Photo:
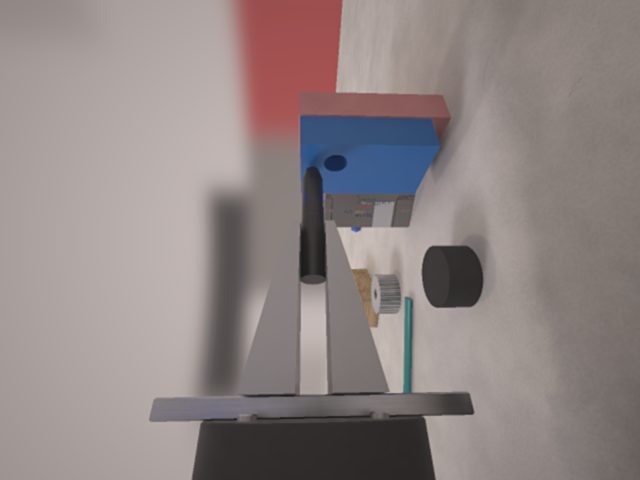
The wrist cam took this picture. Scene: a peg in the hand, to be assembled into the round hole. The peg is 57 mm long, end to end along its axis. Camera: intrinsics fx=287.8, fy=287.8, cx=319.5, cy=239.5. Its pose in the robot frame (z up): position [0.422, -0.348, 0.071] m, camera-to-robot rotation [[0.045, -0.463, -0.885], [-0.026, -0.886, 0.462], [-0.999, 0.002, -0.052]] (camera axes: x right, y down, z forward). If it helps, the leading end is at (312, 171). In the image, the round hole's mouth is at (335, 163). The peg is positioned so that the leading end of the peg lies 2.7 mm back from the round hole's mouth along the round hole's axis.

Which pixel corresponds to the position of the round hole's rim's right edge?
(347, 162)
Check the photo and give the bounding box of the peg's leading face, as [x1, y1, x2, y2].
[305, 166, 319, 175]
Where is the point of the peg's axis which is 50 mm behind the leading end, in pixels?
(313, 264)
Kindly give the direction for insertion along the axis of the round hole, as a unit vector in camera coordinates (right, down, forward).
[-0.03, -0.87, 0.49]
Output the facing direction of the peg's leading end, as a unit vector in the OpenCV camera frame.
[-0.02, -0.86, 0.50]
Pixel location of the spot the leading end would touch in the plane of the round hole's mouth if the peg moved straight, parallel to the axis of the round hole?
(312, 167)
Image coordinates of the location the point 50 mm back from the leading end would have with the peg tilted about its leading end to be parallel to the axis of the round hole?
(314, 265)
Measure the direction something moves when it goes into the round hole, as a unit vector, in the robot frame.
[-0.03, 1.00, 0.00]
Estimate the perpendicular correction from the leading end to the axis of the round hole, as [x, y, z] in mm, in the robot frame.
[2.7, 0.1, -11.2]
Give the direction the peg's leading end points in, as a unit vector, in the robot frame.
[-0.04, 1.00, -0.01]
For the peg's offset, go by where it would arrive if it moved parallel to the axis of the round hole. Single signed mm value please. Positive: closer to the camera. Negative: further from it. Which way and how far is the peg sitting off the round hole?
-1.7
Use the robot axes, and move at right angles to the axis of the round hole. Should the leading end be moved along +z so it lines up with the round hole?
No
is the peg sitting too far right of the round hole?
no
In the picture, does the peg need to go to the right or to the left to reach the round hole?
It needs to go to the right.
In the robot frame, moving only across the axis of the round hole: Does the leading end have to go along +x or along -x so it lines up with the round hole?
+x
